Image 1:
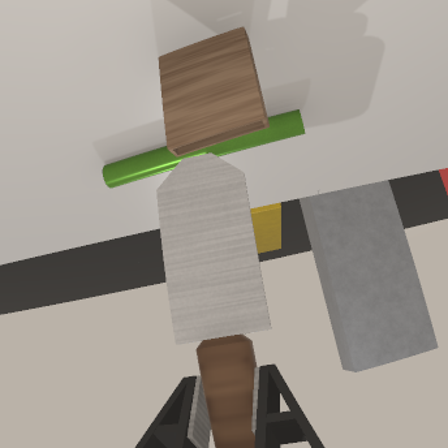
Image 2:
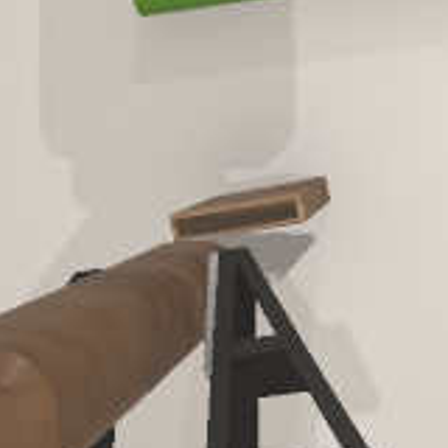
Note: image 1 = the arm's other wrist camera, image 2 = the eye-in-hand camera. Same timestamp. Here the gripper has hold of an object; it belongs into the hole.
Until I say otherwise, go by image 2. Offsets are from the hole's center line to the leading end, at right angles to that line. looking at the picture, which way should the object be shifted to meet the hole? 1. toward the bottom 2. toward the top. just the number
2

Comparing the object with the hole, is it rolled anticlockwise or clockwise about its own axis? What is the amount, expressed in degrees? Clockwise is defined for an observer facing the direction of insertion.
8° clockwise

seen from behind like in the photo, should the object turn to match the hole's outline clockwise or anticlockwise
anticlockwise

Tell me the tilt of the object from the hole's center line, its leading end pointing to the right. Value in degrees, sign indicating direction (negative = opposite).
-2

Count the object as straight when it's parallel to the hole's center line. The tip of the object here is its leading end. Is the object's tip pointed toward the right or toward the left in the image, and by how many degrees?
Toward the left, 2°

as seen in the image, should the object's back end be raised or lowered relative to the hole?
it should be lowered.

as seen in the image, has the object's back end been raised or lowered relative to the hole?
it's been raised.

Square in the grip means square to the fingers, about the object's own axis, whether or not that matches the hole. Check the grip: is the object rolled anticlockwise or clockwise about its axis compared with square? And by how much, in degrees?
8° clockwise

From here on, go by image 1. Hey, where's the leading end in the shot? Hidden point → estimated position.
(196, 156)

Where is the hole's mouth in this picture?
(218, 138)

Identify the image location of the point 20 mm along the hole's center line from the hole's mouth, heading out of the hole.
(229, 199)

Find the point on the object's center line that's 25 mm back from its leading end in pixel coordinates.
(207, 240)

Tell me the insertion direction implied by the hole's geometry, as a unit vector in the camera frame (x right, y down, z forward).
[-0.24, -0.93, 0.29]

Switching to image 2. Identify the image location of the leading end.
(259, 235)

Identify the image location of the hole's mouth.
(235, 219)

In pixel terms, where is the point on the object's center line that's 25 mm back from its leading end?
(233, 253)

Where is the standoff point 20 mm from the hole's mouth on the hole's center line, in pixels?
(208, 233)

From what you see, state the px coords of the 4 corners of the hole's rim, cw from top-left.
(174, 219), (294, 198), (299, 217), (178, 238)

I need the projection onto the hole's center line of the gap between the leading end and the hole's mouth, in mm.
5.7

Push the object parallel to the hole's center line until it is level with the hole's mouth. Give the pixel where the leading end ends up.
(265, 230)

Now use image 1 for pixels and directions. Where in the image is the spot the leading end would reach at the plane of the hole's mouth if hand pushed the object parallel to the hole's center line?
(194, 139)
